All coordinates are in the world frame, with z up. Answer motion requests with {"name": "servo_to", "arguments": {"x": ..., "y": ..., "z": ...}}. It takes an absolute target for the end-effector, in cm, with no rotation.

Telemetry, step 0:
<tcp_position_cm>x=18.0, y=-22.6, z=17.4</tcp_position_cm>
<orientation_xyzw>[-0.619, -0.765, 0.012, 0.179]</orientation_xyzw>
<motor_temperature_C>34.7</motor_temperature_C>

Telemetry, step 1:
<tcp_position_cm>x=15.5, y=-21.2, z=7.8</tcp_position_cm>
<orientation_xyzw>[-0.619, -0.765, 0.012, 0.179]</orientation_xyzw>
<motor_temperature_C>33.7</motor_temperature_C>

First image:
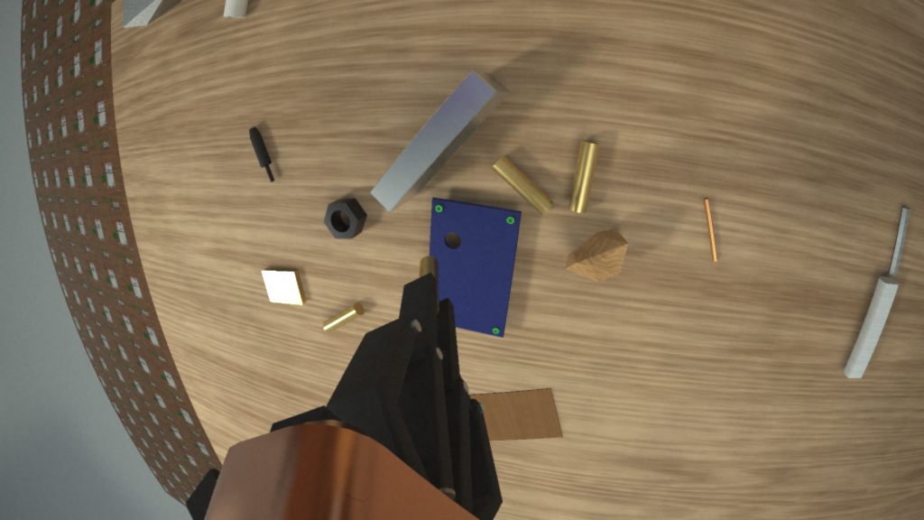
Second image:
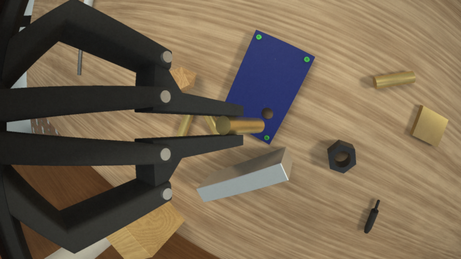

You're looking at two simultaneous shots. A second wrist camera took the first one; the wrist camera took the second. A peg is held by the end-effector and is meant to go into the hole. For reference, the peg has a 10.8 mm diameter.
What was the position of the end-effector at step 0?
x=18.0, y=-22.6, z=17.4
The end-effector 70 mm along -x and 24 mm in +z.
{"name": "servo_to", "arguments": {"x": 8.5, "y": -21.2, "z": 10.2}}
